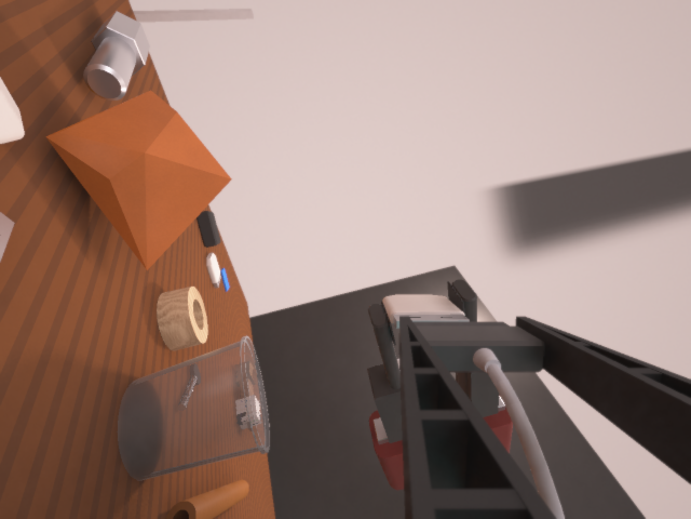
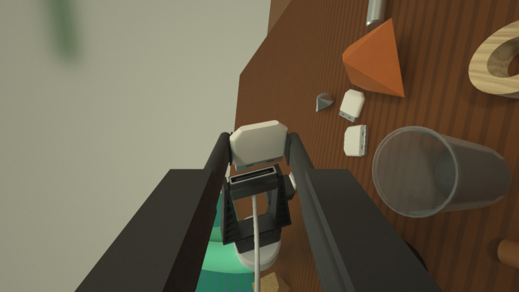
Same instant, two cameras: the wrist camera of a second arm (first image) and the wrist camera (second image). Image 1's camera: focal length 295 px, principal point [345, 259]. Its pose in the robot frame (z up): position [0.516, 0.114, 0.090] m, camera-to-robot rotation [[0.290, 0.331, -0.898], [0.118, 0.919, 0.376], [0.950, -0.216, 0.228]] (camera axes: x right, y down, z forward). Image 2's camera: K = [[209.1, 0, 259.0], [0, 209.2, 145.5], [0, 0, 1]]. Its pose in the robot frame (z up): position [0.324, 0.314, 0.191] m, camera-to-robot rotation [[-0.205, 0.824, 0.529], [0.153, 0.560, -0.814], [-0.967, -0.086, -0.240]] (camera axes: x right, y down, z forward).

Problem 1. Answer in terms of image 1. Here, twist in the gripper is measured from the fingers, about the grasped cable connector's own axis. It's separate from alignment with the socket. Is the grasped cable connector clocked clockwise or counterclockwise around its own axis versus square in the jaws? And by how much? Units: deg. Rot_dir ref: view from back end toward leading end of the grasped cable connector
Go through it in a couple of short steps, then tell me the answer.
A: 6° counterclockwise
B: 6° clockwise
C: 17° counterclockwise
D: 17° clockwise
Across its leading end, its midline runs from [396, 324] to [468, 323]
Square in the fingers, that would run from [397, 334] to [468, 313]
So it's rolled about 17° counterclockwise
Final answer: C
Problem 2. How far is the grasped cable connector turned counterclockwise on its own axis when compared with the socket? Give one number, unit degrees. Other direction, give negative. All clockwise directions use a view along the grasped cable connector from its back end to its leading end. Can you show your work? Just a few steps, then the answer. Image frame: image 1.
Across its leading end, its midline runs from [396, 324] to [468, 323]
Matched to the socket, that would run from [396, 324] to [468, 323]
So it's rolled about 0°
Final answer: 0
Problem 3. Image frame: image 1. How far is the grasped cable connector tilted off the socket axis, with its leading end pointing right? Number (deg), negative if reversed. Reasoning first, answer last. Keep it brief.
Leading end at [432, 324]
30 mm back along its center line: [415, 301]
If it were straight, that would be at [417, 305]
The difference has a component of 2.3 px left
At about 1.77 px/mm, that's 2.3 / 1.77 = 1.3 mm
Its back end leans asin(1.3 / 30) = 2° that way, so its leading end points right
Final answer: 2
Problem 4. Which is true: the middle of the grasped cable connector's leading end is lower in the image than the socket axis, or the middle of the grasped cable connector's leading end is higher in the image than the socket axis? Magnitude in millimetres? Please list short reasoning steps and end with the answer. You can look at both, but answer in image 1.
Leading end at [432, 324], socket at [456, 331]
Gap along the axis ≈ 16.8 mm
Pushed straight in, it lands at [444, 338]
Its miss has a component of 7.1 px down in the image
Scale that way ≈ 2.36 px/mm
Offset = 7.1 / 2.36 = 3.0 mm
Final answer: lower, 3.0 mm
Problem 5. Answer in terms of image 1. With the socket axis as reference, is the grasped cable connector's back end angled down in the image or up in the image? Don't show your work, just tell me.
up
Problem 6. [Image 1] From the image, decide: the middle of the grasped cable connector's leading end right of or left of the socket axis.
left
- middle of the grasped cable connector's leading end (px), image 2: [259, 164]
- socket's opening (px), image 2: [252, 174]
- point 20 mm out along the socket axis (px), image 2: [251, 159]
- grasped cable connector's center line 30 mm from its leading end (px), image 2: [259, 132]
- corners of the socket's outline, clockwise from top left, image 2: [230, 177], [272, 167], [274, 171], [231, 183]
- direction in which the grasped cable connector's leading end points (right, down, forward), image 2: [0.00, 0.71, 0.70]
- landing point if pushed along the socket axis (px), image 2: [259, 176]
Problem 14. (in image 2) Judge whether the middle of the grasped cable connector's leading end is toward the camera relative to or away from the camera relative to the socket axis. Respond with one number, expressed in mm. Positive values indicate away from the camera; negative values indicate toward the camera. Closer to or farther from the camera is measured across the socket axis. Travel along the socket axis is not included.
-1.9
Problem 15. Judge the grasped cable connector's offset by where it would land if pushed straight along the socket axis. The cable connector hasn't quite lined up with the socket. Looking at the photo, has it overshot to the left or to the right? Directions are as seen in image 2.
It has overshot to the right.
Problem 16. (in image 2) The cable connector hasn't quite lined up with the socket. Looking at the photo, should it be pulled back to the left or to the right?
It should be pulled back to the left.
